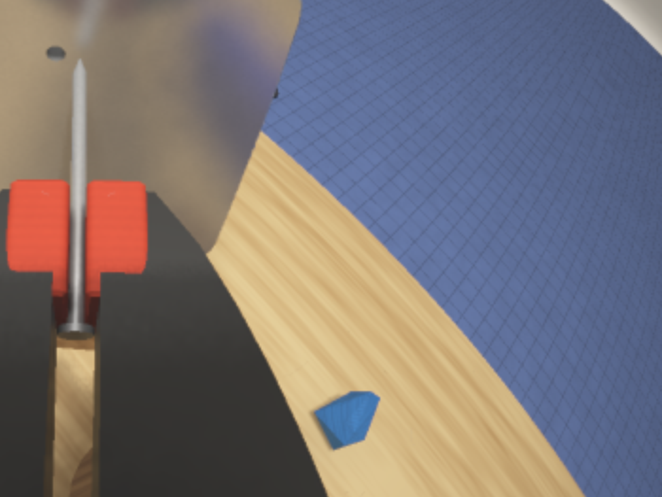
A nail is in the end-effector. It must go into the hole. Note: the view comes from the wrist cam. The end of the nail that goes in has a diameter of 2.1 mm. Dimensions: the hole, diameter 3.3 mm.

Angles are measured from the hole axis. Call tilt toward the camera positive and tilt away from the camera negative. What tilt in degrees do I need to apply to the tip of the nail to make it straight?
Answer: -7°
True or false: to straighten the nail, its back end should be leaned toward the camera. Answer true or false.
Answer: true
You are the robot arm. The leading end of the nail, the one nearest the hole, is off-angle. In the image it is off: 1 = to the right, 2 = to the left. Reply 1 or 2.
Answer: 2
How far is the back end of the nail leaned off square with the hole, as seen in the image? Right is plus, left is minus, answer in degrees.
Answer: 4°
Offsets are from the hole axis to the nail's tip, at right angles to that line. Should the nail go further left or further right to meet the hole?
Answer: left
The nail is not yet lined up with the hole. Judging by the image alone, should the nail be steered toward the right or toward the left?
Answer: Toward the left
